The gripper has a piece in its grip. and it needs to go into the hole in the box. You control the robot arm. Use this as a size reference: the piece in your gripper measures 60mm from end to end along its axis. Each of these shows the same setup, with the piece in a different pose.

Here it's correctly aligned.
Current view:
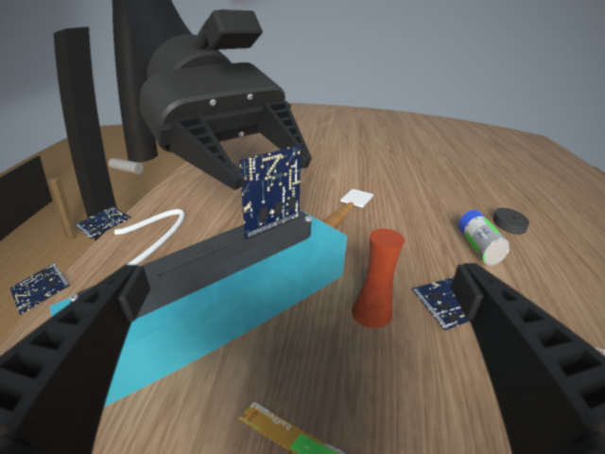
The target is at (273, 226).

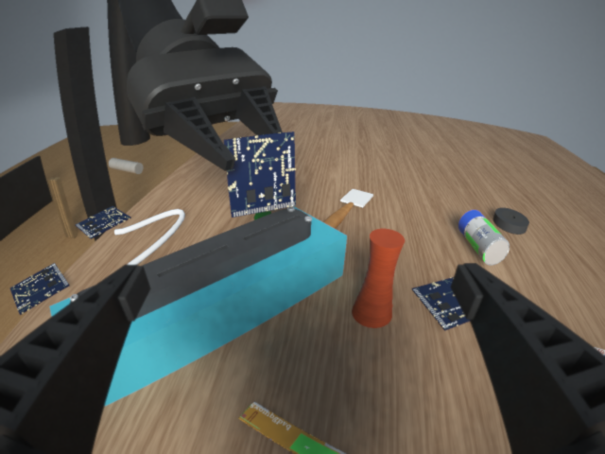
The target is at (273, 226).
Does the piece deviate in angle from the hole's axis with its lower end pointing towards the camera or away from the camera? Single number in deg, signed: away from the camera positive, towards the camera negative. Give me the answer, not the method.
-3
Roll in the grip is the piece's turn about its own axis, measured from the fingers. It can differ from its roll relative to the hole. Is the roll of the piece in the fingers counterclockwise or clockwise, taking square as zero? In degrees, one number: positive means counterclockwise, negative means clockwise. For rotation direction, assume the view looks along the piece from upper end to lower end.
-19
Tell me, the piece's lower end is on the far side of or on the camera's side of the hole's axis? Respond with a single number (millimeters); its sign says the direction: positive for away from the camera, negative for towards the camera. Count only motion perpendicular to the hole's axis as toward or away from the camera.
6.9
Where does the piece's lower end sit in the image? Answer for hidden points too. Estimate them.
(264, 211)
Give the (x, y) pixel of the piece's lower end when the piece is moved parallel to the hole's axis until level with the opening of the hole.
(264, 222)
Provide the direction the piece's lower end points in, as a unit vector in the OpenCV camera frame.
[0.01, 0.88, 0.47]

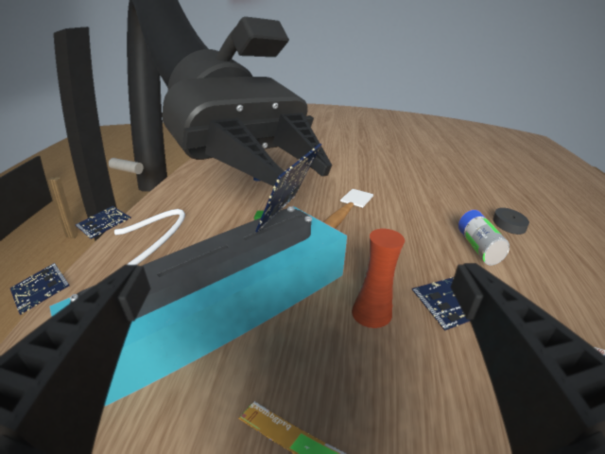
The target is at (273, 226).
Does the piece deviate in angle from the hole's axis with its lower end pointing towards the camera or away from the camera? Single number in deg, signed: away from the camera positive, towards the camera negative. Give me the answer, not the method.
23
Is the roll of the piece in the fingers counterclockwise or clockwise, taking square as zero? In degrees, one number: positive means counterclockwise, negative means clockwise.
21
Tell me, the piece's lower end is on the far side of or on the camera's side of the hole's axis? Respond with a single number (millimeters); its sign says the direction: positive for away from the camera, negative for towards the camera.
6.6
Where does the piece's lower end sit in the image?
(276, 213)
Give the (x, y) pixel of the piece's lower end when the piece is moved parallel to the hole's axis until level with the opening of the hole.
(276, 222)
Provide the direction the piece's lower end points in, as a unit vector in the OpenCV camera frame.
[-0.34, 0.56, 0.75]

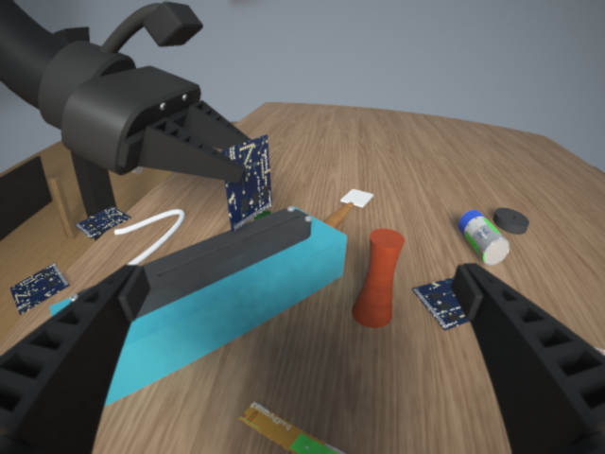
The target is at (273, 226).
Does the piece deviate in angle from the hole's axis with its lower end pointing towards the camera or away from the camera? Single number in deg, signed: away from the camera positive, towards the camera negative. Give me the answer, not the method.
-4
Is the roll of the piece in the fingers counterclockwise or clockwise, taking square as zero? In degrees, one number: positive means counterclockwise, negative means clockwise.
-22
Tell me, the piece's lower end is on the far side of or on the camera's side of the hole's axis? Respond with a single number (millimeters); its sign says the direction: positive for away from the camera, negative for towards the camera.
5.3
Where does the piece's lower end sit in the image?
(253, 217)
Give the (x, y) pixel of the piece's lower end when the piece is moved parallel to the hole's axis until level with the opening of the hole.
(253, 224)
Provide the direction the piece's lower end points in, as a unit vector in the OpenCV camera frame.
[0.03, 0.89, 0.46]

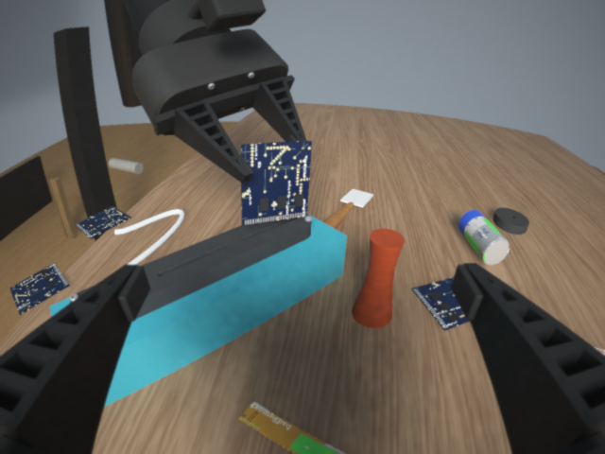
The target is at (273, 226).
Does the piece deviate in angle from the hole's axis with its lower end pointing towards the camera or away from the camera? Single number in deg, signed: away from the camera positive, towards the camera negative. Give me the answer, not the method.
-4
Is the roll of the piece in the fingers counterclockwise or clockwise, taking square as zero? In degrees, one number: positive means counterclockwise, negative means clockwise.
-16
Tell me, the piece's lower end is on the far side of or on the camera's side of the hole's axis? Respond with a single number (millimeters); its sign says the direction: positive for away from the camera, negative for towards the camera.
-2.8
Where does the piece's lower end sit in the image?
(275, 220)
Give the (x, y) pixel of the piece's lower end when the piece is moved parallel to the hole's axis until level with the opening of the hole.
(275, 228)
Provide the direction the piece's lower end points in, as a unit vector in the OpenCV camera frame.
[-0.06, 0.89, 0.45]

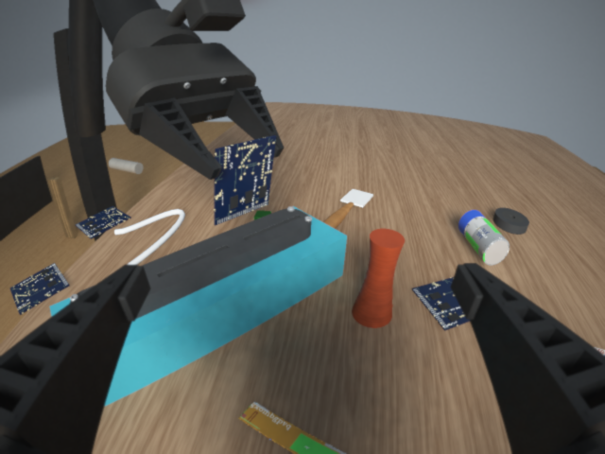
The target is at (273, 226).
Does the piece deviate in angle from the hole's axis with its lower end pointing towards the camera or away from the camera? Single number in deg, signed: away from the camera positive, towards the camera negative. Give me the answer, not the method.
5
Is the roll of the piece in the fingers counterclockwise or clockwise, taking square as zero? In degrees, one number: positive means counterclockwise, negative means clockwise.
-4
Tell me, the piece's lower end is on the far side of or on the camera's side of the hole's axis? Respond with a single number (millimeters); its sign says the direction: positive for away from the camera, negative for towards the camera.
5.7
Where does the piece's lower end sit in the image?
(242, 214)
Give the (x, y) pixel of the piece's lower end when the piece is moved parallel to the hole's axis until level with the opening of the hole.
(243, 224)
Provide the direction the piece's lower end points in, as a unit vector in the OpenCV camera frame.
[-0.15, 0.81, 0.57]

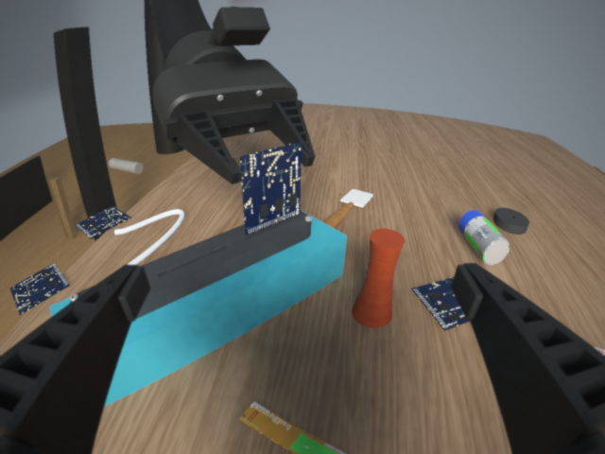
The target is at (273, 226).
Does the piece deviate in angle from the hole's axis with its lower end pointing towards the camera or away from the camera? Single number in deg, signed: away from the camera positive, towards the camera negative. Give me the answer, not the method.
0
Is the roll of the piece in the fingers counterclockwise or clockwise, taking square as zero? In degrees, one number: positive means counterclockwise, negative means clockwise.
7
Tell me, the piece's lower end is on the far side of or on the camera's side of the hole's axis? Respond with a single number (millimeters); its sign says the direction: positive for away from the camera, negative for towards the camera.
0.5
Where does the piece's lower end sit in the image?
(274, 223)
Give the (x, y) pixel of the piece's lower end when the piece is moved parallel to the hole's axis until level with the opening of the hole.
(274, 226)
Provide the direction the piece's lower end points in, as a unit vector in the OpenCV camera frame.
[-0.02, 0.86, 0.52]

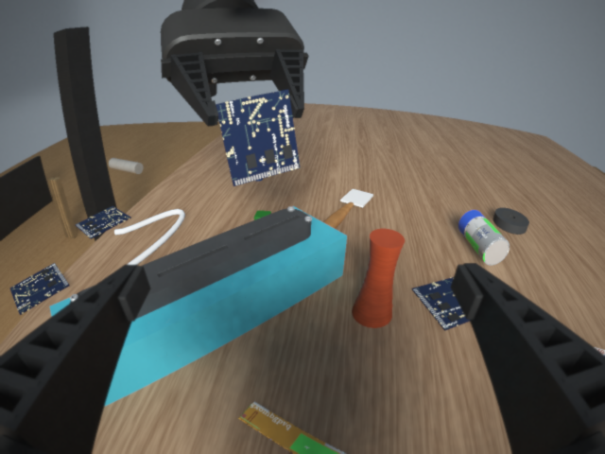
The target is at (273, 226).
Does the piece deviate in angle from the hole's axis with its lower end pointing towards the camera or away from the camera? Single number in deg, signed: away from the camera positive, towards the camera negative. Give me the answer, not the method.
-4
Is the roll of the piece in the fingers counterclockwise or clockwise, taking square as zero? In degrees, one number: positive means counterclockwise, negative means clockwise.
-1
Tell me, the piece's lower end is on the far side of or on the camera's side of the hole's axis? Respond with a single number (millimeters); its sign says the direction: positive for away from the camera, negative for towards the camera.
5.3
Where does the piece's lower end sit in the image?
(267, 176)
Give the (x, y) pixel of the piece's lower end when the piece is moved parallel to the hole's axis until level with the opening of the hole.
(268, 223)
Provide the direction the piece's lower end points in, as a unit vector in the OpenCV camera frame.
[0.14, 0.88, 0.46]
